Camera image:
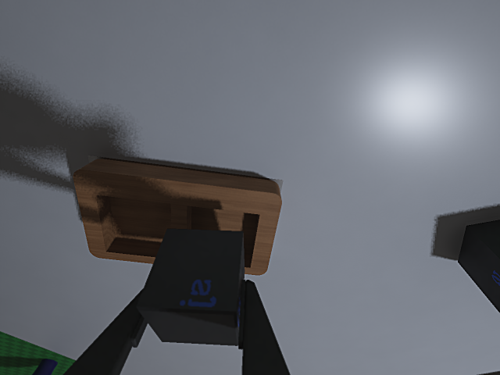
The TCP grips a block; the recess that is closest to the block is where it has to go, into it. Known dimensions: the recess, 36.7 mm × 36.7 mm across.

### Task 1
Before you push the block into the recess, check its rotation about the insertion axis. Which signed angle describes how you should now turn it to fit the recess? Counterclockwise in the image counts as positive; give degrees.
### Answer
-7°

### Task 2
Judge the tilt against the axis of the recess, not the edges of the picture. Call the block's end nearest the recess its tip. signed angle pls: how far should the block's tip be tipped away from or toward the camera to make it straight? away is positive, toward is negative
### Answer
+14°

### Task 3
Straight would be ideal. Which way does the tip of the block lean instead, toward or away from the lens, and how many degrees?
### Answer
Toward the lens, 14°

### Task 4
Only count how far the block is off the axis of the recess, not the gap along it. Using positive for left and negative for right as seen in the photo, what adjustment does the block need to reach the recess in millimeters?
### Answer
-4.3 mm

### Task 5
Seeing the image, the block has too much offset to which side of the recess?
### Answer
The left

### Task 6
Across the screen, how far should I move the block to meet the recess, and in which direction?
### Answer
4.3 mm to the right
